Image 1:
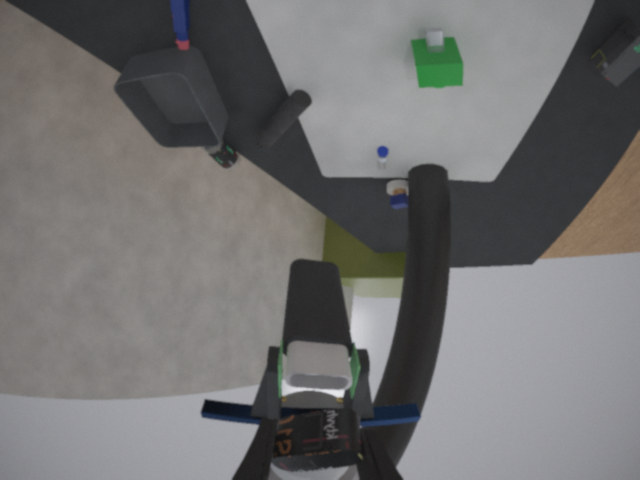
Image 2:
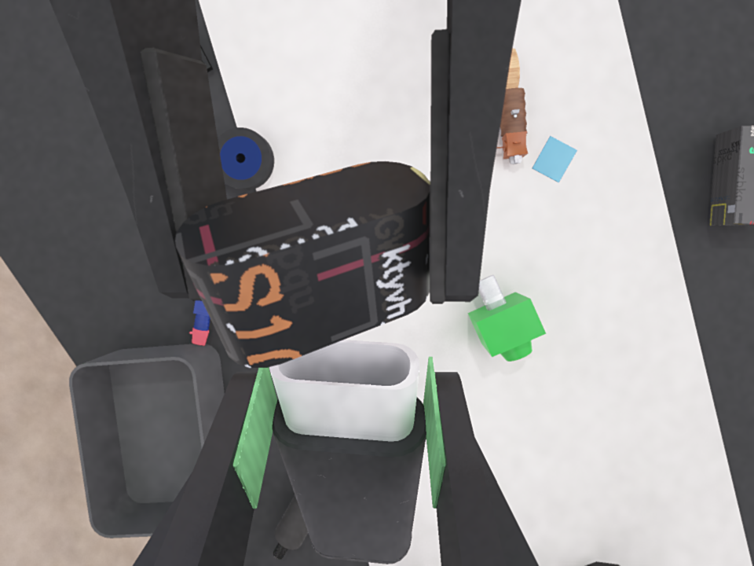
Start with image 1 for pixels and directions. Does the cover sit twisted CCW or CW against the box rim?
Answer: It sits twisted 29° CCW.
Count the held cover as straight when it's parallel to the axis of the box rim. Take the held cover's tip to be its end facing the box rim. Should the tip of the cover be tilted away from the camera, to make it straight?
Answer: No
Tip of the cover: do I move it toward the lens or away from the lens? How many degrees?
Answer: Toward the lens, 2°
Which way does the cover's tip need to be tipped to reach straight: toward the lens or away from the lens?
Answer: Toward the lens, by 2°.
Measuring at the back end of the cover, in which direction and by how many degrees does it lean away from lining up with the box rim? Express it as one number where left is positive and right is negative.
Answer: +4°
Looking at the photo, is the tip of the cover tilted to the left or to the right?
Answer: To the right.
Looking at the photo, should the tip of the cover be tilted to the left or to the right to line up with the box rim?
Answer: To the left.
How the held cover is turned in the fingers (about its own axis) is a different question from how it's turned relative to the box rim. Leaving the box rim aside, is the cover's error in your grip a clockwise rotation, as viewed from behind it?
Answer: No
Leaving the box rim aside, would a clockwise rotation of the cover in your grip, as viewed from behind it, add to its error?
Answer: No
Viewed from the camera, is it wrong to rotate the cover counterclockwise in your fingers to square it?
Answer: Yes
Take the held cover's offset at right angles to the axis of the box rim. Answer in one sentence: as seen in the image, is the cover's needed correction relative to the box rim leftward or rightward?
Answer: Its needed correction is rightward.
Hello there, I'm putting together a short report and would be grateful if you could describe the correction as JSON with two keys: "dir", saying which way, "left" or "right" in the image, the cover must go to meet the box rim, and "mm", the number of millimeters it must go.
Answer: {"dir": "right", "mm": 1.1}
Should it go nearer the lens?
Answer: Yes
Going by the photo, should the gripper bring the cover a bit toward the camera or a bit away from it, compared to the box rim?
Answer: A bit toward the camera, 3.2 mm.
